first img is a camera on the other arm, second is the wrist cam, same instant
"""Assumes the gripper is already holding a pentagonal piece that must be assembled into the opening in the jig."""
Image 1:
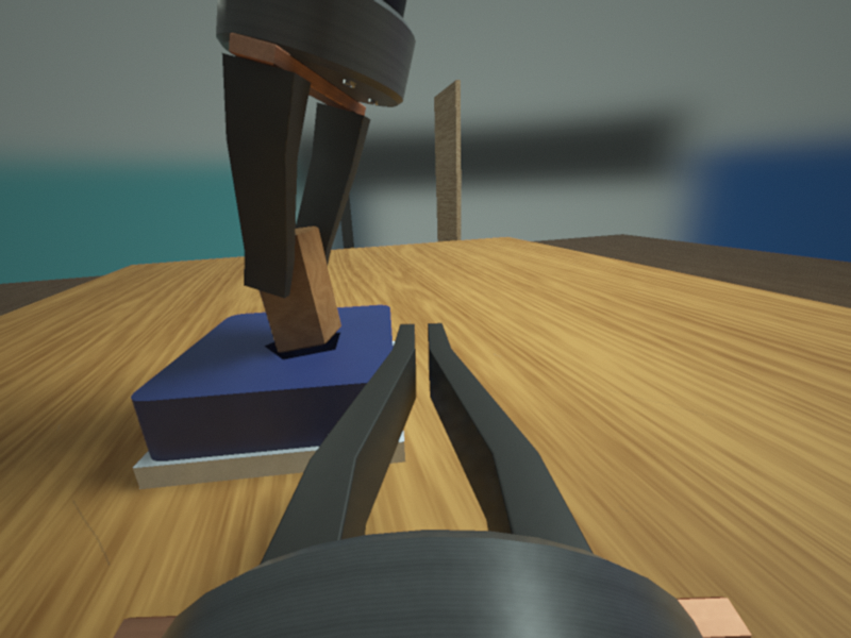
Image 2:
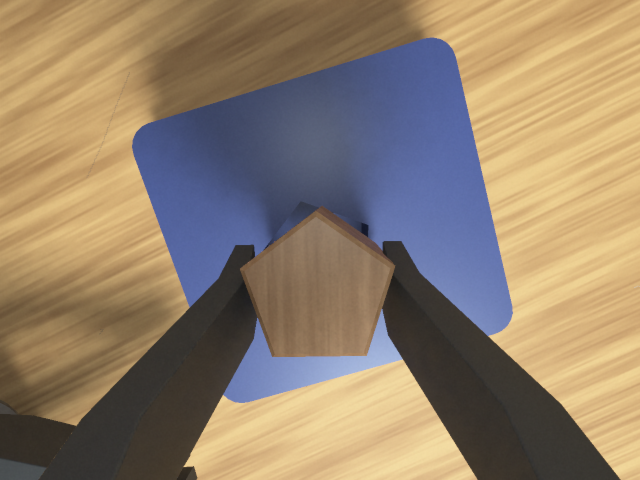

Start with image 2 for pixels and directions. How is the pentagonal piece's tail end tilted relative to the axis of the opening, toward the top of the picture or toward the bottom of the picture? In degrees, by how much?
Up, 6°

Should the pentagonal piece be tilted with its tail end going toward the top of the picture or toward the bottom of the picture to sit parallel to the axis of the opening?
Down

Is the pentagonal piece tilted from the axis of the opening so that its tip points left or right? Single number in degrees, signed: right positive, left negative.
+2

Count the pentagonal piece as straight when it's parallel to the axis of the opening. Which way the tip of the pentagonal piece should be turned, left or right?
It should be turned to the left.

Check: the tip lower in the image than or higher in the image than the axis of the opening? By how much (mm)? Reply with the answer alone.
Lower, 0.2 mm

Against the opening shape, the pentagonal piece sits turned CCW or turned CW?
CW

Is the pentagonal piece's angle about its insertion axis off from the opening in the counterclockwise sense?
No.
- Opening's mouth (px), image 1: x=305, y=342
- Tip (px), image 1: x=306, y=338
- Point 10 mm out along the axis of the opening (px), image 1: x=302, y=326
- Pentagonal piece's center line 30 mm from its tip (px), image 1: x=293, y=288
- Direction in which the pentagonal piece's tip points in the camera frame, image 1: [0.14, 0.93, 0.34]
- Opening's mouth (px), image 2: x=318, y=258
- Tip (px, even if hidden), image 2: x=323, y=260
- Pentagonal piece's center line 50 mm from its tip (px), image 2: x=319, y=285
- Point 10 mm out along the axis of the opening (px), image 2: x=318, y=265
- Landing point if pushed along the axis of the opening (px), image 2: x=323, y=259
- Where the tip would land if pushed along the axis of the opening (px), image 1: x=307, y=341

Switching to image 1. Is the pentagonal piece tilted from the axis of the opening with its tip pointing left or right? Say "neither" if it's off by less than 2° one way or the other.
Right

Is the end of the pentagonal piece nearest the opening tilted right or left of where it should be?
right

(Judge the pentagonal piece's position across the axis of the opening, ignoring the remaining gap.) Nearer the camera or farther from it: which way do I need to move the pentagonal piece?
Nearer the camera.

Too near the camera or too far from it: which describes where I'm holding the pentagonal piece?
Too far from it.
